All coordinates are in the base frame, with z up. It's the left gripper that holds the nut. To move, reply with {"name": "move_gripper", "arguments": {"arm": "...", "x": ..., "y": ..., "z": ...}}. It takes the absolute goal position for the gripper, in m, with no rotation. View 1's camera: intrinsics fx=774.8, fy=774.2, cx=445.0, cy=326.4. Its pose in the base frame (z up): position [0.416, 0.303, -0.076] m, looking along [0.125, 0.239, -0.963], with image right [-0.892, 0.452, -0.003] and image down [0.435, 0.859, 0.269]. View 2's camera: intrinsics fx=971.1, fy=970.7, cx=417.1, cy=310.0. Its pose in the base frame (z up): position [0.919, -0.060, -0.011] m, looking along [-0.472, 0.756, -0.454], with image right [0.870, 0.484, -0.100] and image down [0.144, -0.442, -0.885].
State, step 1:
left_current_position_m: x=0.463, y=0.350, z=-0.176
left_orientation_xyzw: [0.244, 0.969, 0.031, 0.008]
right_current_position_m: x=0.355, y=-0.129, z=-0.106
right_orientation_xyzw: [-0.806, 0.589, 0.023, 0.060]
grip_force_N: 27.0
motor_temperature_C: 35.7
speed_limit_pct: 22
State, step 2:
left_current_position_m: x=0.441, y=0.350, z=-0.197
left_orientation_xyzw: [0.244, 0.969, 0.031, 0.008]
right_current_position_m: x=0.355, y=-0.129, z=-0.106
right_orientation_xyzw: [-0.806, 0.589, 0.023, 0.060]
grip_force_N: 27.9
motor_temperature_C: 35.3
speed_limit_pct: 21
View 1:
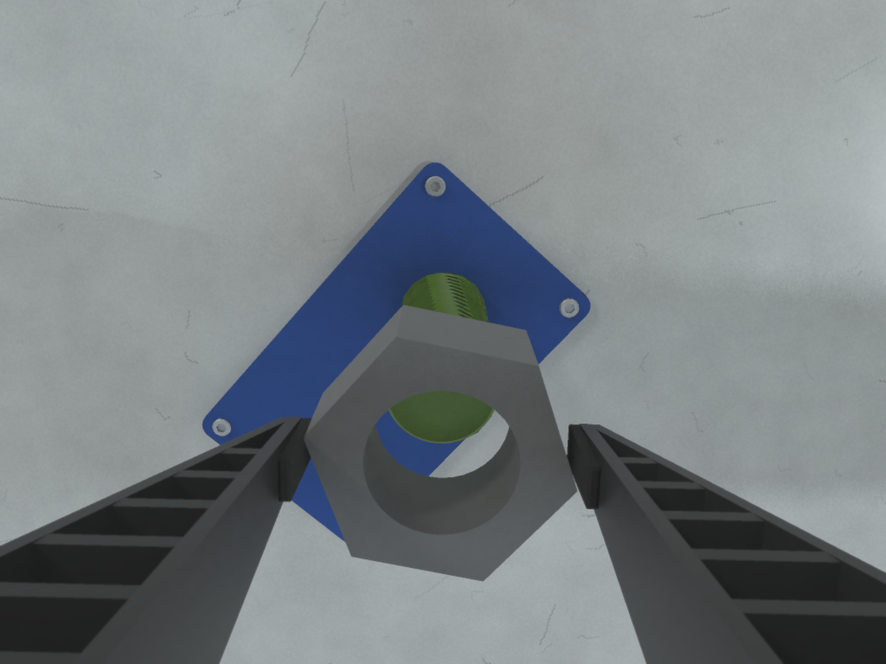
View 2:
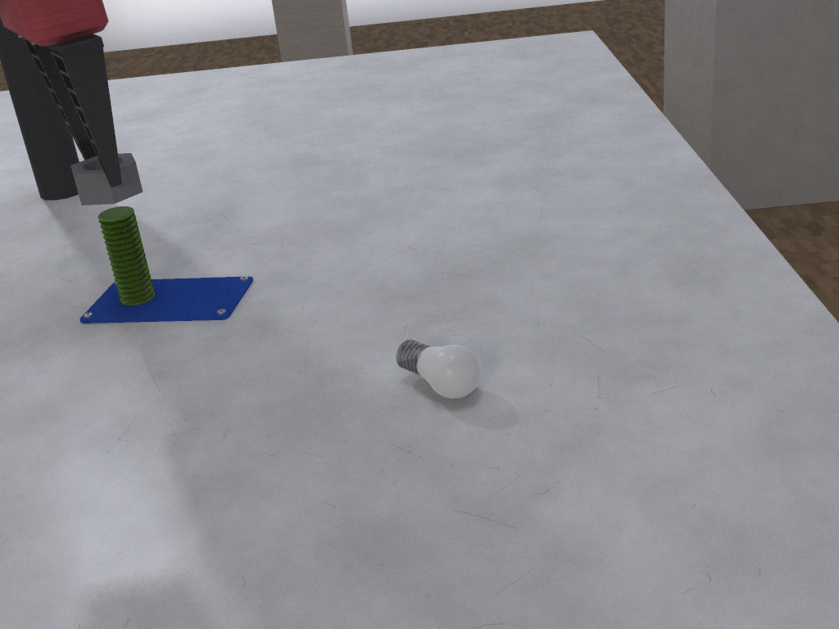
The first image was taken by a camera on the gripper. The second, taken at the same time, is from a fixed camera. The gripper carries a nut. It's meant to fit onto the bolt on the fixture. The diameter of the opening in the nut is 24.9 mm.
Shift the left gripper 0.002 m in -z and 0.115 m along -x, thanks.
{"name": "move_gripper", "arguments": {"arm": "left", "x": 0.326, "y": 0.350, "z": -0.199}}
